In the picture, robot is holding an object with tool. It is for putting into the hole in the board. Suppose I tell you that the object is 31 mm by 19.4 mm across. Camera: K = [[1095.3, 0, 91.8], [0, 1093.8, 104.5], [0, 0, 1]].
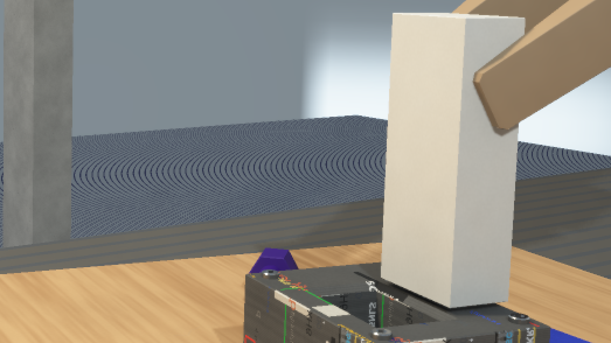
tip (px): (442,289)
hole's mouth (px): (377,303)
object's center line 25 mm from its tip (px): (446,202)
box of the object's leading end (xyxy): [380, 272, 508, 308]
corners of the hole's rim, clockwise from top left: (312,289), (376,283), (448,317), (378,325)
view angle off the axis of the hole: 74 degrees
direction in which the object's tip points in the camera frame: [-0.01, 0.99, 0.12]
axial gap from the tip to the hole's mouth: 2.0 mm
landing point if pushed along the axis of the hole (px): (441,296)
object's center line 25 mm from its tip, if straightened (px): (446,202)
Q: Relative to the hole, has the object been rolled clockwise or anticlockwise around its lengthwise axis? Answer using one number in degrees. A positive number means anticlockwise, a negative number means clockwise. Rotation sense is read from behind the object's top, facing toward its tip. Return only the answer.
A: 1
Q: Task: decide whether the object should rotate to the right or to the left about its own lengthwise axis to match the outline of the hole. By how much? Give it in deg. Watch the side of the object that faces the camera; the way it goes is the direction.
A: 1 degree left
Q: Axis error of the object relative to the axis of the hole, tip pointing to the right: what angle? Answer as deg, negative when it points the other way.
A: 0
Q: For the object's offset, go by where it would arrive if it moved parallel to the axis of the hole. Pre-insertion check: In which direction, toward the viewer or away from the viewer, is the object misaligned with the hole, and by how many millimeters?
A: Away from the viewer, 12.9 mm
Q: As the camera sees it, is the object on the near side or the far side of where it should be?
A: the far side
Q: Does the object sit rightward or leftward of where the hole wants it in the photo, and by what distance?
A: Rightward, 17.1 mm
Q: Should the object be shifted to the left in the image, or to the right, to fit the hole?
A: It should be shifted to the left.
